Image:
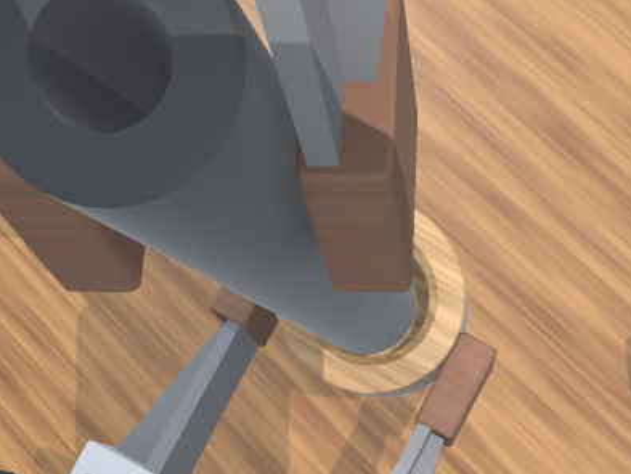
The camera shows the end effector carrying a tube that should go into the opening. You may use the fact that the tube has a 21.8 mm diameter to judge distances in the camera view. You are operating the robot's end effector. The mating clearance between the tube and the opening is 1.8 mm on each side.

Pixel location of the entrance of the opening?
x=369, y=296

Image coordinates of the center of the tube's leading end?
x=365, y=302

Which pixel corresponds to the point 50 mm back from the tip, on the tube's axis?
x=322, y=262

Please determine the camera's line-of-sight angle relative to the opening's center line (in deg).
11°

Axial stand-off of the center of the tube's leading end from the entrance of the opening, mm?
Can't tell exactly from nearly end-on: probably 0 to 10 mm. A side view would help.

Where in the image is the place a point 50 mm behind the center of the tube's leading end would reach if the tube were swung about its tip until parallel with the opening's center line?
x=322, y=263

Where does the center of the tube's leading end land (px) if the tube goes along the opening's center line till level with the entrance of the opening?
x=366, y=303

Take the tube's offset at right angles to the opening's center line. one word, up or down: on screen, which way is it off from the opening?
down

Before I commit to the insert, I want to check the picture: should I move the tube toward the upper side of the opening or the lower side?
Move it toward the upper side in the picture.

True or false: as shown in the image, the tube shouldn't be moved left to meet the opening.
True

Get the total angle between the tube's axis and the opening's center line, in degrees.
0°
